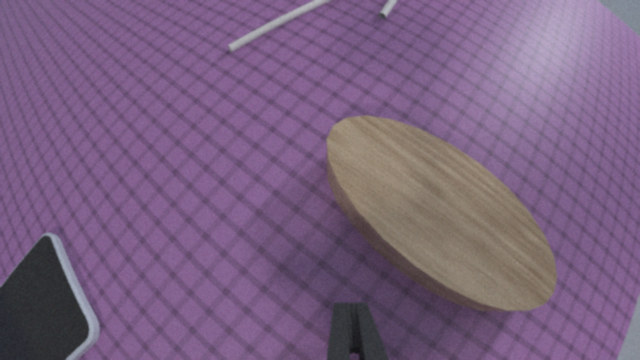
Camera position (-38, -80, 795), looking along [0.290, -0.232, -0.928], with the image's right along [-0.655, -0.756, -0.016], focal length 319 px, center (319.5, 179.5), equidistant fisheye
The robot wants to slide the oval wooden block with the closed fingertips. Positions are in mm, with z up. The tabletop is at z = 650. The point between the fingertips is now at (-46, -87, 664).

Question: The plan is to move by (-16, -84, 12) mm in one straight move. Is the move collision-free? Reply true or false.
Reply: false

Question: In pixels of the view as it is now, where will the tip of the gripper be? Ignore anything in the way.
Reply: (511, 194)

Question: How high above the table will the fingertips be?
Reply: 25 mm
